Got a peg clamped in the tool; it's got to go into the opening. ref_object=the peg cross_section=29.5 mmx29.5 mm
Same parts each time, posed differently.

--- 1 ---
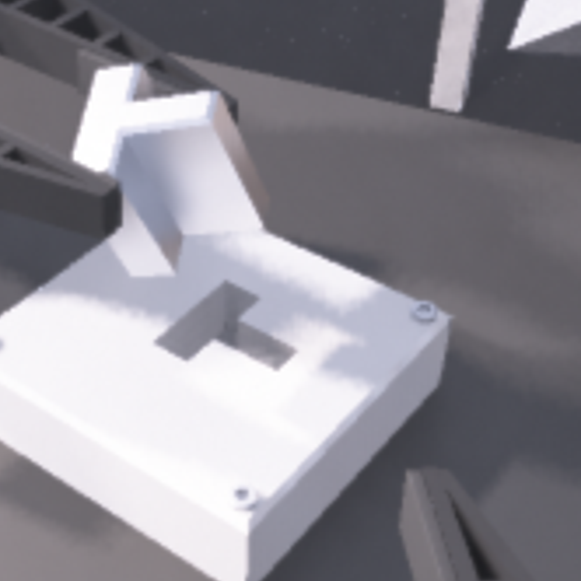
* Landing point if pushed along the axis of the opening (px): (205, 335)
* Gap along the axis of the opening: 34.8 mm

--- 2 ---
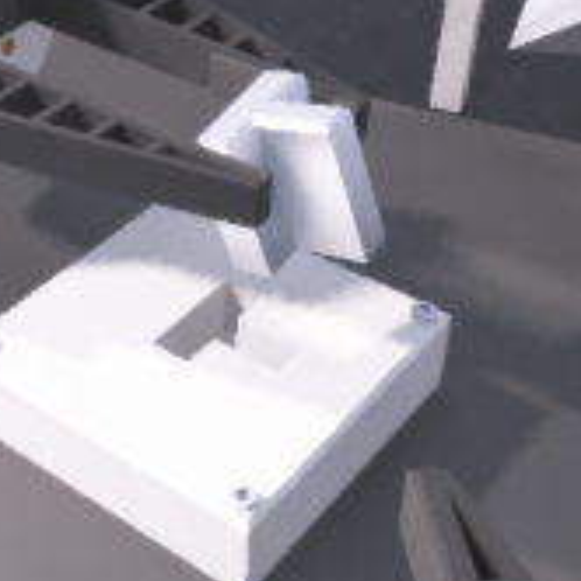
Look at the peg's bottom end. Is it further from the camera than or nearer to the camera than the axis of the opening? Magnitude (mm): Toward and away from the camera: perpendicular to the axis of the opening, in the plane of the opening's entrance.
Further, 4.8 mm
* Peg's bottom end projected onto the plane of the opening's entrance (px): (315, 326)
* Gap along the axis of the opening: 25.7 mm

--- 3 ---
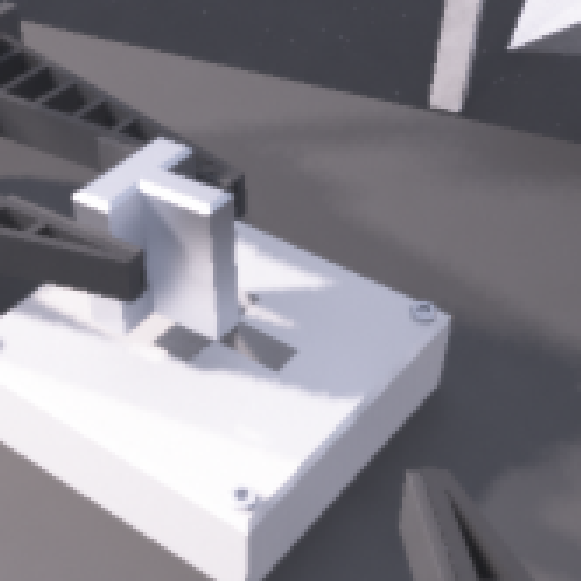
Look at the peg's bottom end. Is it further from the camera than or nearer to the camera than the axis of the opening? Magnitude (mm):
Nearer, 4.5 mm
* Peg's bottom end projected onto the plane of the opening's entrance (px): (180, 347)
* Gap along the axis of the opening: 11.1 mm

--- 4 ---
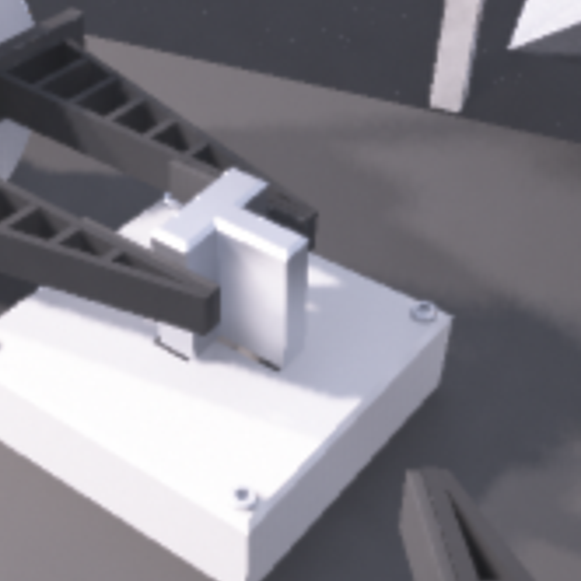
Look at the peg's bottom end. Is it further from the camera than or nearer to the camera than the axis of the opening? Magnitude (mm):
Nearer, 1.4 mm
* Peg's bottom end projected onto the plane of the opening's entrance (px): (245, 339)
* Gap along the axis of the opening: 1.1 mm

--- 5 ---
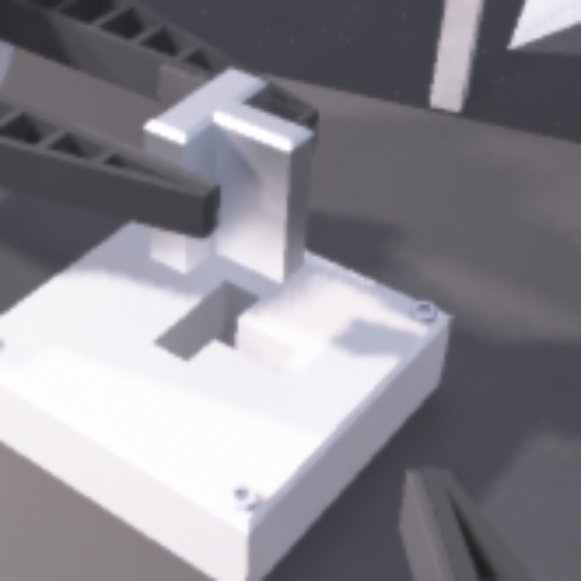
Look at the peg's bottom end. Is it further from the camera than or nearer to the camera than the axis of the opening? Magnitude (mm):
0.0 mm
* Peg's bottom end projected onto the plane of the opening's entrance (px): (237, 335)
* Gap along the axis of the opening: 25.6 mm

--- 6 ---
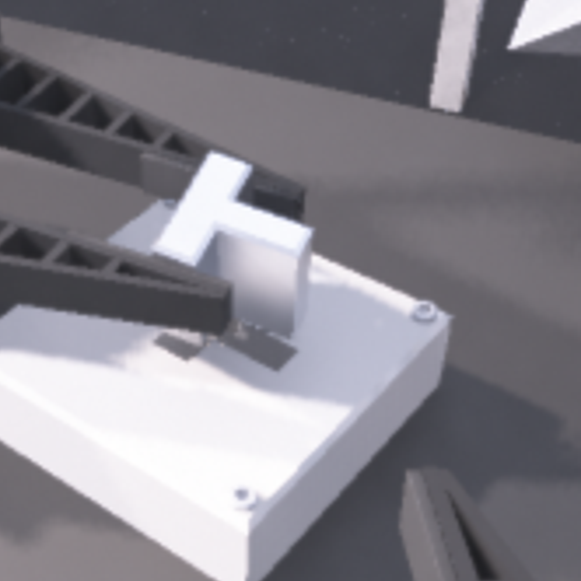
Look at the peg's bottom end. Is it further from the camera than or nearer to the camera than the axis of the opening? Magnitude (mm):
Further, 2.5 mm
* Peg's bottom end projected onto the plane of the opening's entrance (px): (243, 328)
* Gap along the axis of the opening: 6.8 mm

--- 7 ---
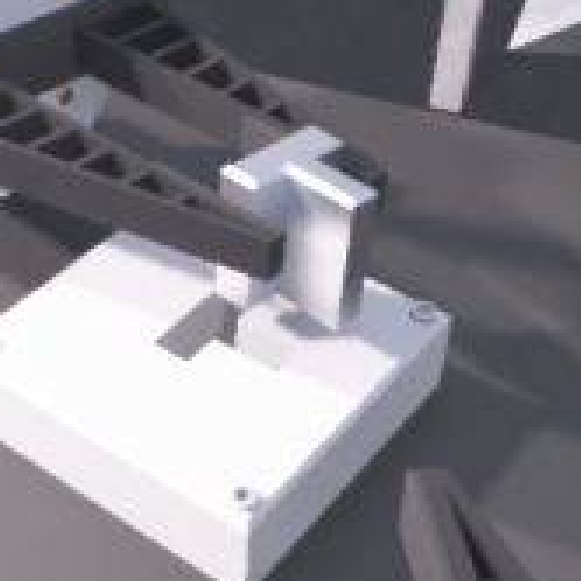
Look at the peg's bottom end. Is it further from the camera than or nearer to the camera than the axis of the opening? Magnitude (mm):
Further, 5.6 mm
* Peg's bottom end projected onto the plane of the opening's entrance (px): (299, 323)
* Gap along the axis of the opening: 8.0 mm

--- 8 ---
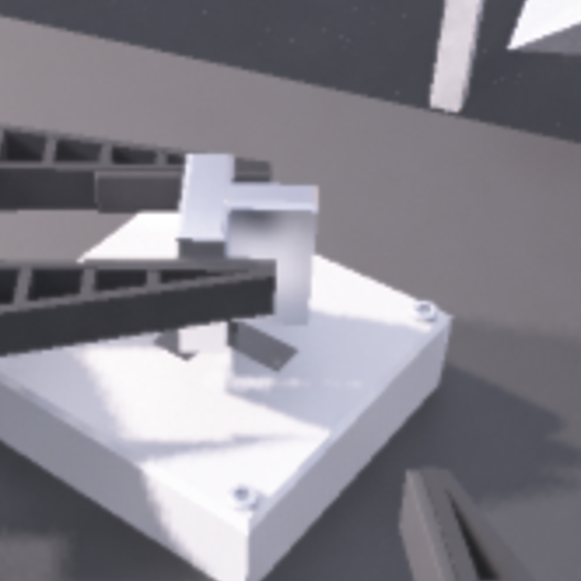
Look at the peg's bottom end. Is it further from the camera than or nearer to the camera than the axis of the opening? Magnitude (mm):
Nearer, 1.6 mm
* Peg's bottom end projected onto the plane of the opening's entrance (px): (245, 339)
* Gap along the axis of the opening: 8.4 mm
